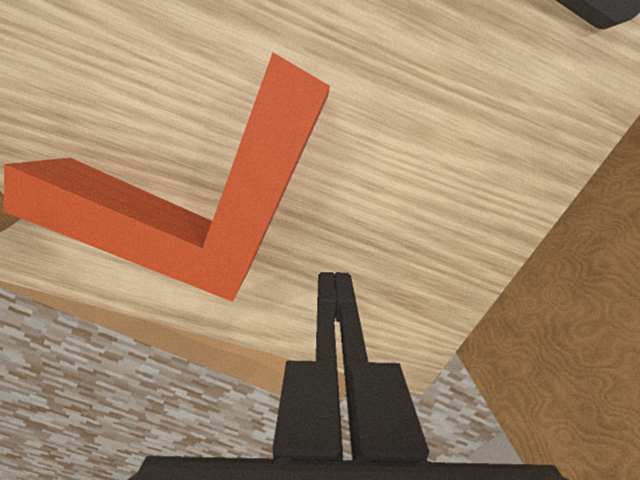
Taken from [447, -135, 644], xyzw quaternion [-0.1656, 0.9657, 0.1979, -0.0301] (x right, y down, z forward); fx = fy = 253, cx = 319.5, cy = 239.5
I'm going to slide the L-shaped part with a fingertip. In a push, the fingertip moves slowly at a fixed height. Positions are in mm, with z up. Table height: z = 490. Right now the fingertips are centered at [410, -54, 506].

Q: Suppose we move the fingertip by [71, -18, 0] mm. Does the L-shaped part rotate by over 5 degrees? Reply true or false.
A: false

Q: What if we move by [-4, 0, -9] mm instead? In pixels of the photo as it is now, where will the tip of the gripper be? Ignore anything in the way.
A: [339, 276]

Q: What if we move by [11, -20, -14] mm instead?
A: [327, 241]

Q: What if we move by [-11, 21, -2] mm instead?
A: [337, 310]

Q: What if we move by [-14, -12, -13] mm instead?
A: [358, 263]

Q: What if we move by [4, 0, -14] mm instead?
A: [327, 269]
